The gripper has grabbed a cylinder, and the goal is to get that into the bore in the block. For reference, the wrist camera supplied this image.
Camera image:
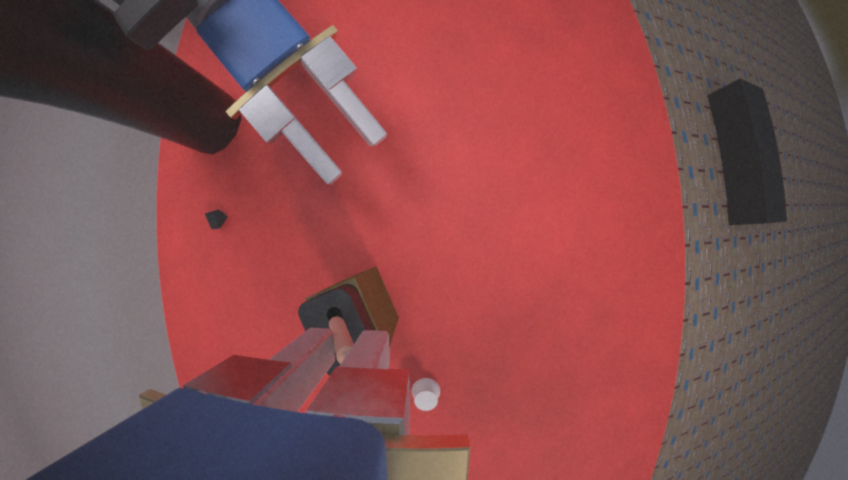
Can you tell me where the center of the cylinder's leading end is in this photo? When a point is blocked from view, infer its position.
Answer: (336, 323)
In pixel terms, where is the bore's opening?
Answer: (334, 315)
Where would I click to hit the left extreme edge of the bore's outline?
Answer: (326, 314)
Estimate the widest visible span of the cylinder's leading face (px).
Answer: 11
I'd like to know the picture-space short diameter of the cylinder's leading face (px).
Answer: 11
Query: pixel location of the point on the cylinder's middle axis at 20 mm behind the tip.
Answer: (339, 333)
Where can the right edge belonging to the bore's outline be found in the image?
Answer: (342, 315)
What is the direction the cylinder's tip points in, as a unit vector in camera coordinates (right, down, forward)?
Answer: [-0.34, 0.00, 0.94]
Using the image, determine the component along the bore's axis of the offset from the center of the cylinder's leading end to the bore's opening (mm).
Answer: 9
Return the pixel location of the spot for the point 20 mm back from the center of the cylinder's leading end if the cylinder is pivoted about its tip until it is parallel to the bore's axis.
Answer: (326, 333)
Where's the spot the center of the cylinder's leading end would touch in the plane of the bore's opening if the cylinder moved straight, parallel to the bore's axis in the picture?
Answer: (340, 319)
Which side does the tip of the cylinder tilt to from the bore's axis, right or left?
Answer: left
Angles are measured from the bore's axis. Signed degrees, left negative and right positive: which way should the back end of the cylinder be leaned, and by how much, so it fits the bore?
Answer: -19.9°
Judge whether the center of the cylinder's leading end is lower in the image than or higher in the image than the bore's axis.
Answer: lower
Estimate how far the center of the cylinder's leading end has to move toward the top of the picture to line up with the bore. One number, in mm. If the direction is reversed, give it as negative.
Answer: 3
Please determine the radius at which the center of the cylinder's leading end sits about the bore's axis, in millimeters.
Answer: 5
